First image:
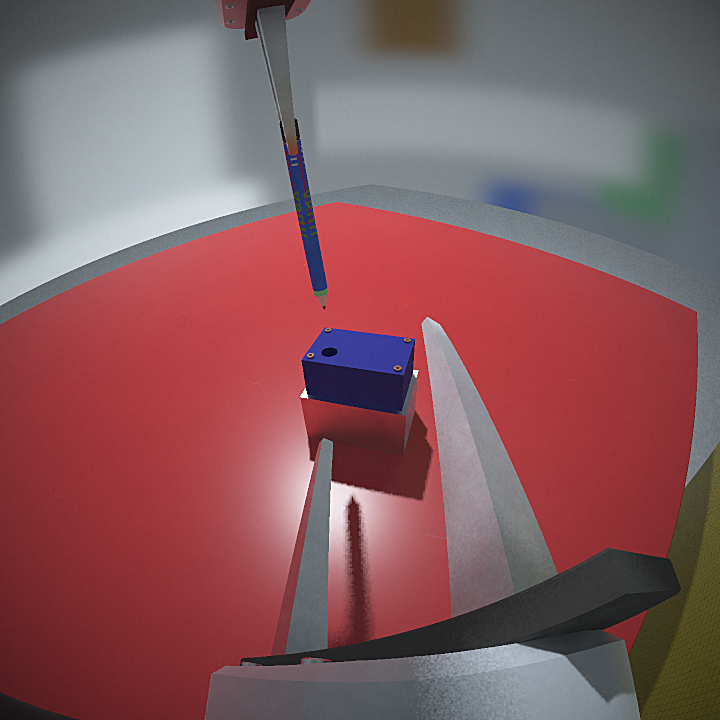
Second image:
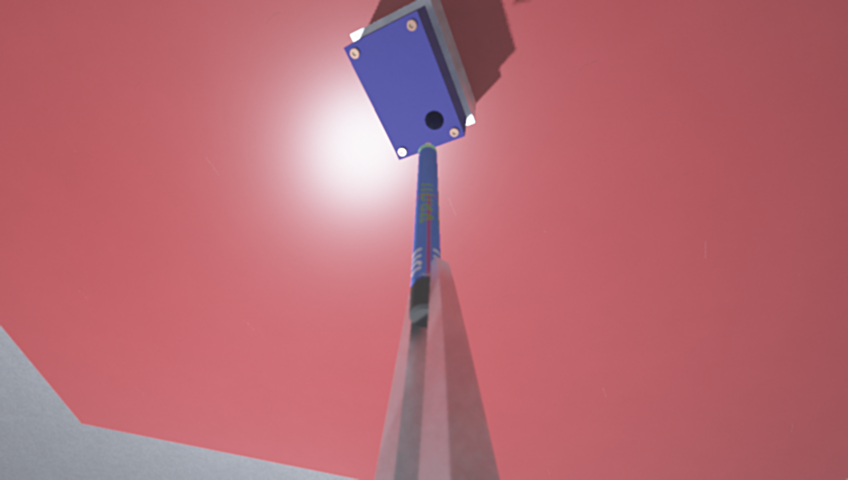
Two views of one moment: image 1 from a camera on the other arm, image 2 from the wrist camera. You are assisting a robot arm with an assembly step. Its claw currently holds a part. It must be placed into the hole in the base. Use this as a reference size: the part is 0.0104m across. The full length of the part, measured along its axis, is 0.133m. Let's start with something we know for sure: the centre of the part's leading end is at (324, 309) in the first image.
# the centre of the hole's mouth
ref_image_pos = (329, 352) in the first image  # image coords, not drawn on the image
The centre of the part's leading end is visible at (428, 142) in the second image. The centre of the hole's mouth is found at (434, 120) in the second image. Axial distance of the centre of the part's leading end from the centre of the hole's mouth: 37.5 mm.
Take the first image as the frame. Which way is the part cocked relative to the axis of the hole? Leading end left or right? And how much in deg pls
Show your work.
Leading end at (324, 309)
50 mm back along its center line: (311, 245)
If it were straight, that would be at (318, 242)
The difference has a component of 7.6 px left
At about 1.53 px/mm, that's 7.6 / 1.53 = 5.0 mm
Its tail end leans asin(5.0 / 50) = 6° that way, so its leading end points right
Answer: Right, 6°

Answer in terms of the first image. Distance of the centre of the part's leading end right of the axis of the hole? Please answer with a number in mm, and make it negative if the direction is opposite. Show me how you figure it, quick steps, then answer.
Leading end at (324, 309), hole at (329, 352)
Gap along the axis ≈ 37.5 mm
Pushed straight in, it lands at (328, 352)
Its miss has a component of 0.9 px left
Scale that way ≈ 1.29 px/mm
Offset = 0.9 / 1.29 = 0.7 mm
Answer: -0.7

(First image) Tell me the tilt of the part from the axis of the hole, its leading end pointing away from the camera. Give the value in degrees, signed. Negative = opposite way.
4
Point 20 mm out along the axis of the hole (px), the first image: (327, 329)
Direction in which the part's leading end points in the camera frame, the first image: [0.11, 0.76, 0.64]
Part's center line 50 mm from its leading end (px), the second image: (427, 184)
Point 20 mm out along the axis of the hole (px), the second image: (430, 131)
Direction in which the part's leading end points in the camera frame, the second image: [0.01, -0.60, 0.80]
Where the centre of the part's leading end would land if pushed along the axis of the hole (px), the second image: (435, 120)
